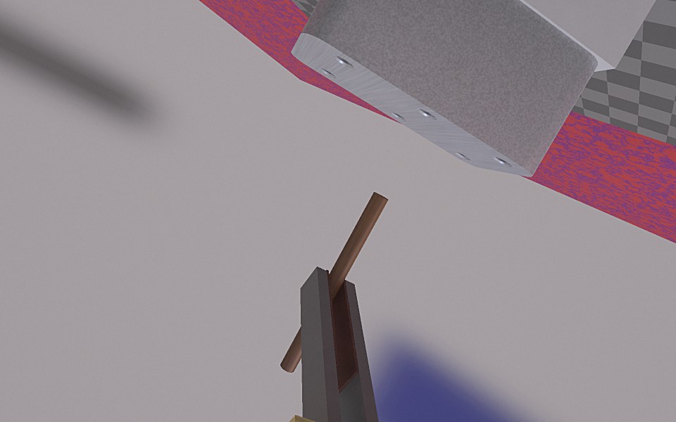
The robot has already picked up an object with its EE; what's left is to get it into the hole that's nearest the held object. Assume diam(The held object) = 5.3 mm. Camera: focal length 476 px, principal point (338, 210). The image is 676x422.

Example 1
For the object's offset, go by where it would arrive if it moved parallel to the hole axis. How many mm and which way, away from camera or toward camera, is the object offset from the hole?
3 mm toward the camera.
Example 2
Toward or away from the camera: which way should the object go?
Away from the camera
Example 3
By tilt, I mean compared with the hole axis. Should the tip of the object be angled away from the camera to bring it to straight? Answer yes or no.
yes
